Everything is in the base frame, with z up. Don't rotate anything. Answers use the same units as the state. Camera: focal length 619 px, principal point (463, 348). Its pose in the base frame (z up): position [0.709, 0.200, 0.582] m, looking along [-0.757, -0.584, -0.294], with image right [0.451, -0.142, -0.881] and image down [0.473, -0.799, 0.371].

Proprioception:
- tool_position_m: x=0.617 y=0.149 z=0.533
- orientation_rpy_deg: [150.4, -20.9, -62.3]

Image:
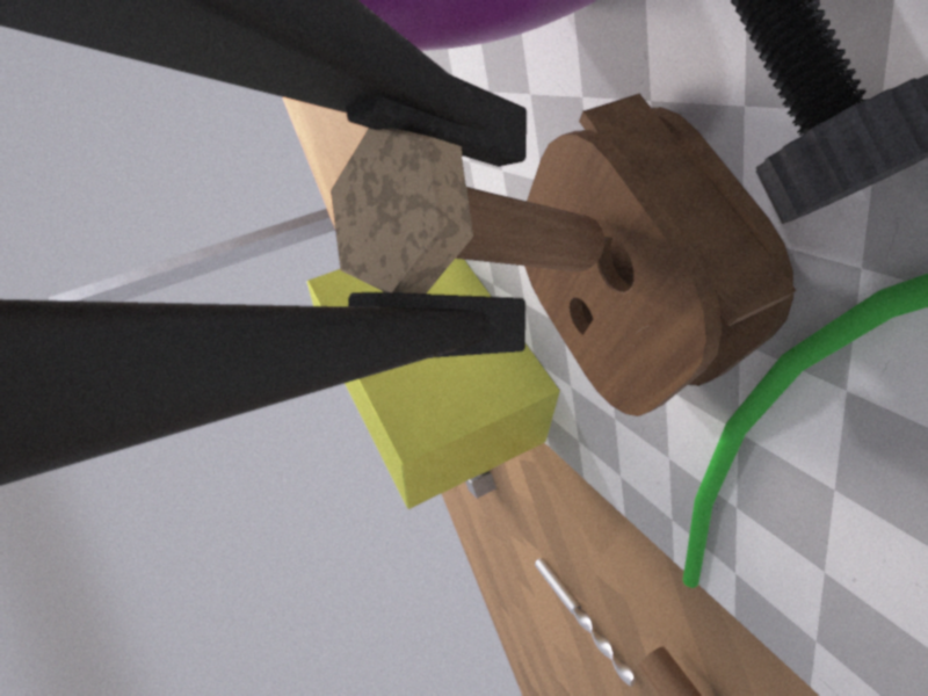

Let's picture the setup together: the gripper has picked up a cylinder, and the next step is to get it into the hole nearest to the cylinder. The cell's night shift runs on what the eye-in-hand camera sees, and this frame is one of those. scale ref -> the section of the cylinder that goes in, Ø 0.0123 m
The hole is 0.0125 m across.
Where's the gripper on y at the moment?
0.149 m
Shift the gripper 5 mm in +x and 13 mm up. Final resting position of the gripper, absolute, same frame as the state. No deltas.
x=0.622 y=0.149 z=0.546
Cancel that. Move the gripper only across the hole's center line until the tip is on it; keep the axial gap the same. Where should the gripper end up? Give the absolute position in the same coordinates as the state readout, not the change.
x=0.623 y=0.144 z=0.533
